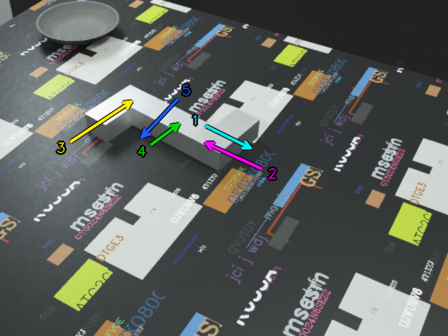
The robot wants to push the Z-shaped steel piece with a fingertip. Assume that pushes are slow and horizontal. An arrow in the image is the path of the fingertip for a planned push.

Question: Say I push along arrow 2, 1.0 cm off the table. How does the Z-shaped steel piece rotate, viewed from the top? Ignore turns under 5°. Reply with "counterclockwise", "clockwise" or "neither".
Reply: neither

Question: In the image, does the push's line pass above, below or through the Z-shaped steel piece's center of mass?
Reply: Through it

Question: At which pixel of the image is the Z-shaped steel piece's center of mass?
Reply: (171, 125)

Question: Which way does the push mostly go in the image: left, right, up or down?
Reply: left

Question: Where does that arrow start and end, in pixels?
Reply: From (261, 168) to (206, 143)
